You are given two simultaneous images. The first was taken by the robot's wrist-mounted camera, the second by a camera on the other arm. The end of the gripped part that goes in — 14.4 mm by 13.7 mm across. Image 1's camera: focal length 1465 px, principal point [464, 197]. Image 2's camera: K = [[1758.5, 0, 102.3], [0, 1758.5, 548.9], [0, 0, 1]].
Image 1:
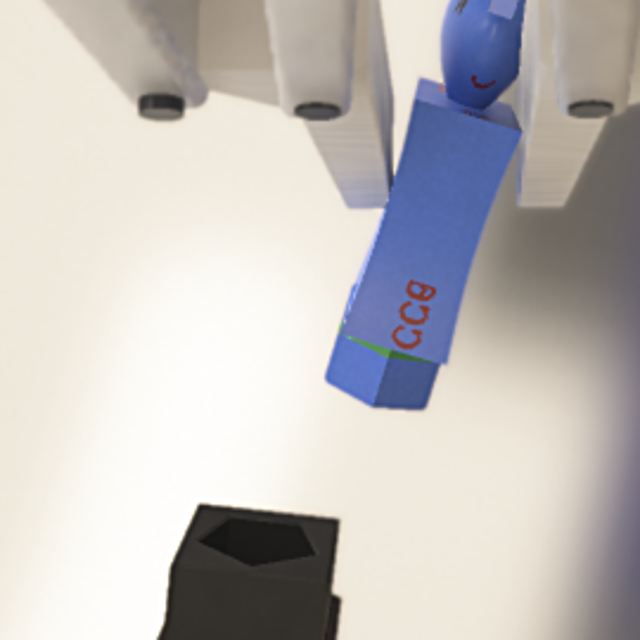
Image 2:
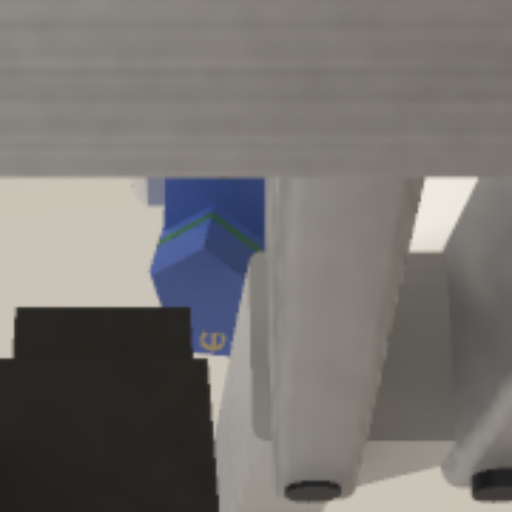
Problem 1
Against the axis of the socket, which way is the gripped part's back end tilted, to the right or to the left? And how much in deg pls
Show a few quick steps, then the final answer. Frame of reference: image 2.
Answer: Tip at [201, 295]
30 mm back along its center line: [229, 185]
If it were straight, that would be at [192, 181]
The difference has a component of 36.8 px to the right
At about 6.87 px/mm, that's 36.8 / 6.87 = 5.4 mm
Its back end leans asin(5.4 / 30) = 10° that way, so its tip points to the left
Answer: right, 10 degrees

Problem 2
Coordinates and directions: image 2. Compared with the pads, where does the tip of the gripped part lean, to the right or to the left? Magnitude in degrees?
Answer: left, 18 degrees

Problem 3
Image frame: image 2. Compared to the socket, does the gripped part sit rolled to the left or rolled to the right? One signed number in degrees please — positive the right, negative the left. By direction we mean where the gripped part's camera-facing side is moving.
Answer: 0

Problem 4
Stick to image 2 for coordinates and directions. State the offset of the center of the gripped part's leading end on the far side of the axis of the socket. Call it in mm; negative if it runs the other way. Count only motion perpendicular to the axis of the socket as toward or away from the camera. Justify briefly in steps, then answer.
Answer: Image 2: tip at [201, 295], socket at [102, 379]
Image 1: tip at [374, 392], socket at [259, 538]
Let g be the gap along the axis, d the offset away from image 2's camera, and s the offset to the right in image 2
s ≈ 13.0 mm
In image 2 it looks 11.2 mm out along the axis: 0.59 g - 0.81 d + 0.04 s = 11.2
In image 1 it looks 20.4 mm out along the axis: 0.92 g + 0.4 d - 0.05 s = 20.4
Solving: g = 21.7 mm, d = 2.6 mm
Answer: 2.6

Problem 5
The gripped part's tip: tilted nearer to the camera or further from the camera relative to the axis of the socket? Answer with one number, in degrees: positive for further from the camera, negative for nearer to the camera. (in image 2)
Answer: -1
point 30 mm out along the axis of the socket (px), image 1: [282, 326]
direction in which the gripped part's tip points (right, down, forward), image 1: [-0.30, 0.94, 0.15]
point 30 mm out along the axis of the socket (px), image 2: [102, 249]
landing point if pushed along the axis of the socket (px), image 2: [208, 392]
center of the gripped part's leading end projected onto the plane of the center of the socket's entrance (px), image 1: [356, 543]
